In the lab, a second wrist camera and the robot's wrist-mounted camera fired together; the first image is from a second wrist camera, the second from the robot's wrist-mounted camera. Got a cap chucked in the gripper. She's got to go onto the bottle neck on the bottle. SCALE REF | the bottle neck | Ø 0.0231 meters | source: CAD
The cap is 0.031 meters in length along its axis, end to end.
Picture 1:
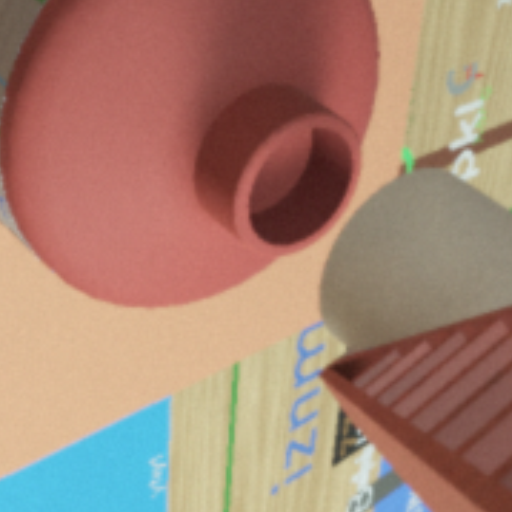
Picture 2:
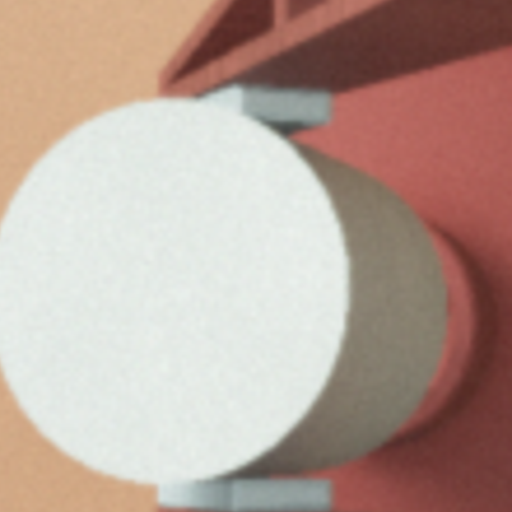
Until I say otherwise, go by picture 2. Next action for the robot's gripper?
It's lined up and straight, so push it straight on.
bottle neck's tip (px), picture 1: (302, 188)
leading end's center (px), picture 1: (396, 257)
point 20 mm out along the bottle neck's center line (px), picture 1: (393, 255)
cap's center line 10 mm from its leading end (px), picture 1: (446, 294)
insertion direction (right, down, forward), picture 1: [-0.66, -0.54, 0.52]
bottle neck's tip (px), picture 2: (356, 324)
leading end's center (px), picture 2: (292, 314)
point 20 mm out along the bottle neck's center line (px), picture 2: (296, 312)
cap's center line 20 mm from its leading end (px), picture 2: (214, 301)
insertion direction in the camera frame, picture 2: [0.35, 0.00, 0.94]
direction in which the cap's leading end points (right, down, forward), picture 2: [0.36, 0.00, 0.93]
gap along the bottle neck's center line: 20.4 mm
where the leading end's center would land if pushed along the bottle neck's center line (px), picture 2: (354, 326)
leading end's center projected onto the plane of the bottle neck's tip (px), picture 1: (303, 188)
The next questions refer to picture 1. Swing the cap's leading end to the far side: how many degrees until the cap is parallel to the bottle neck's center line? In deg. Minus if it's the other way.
0
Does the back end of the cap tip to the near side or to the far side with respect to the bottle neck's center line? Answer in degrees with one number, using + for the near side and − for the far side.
0
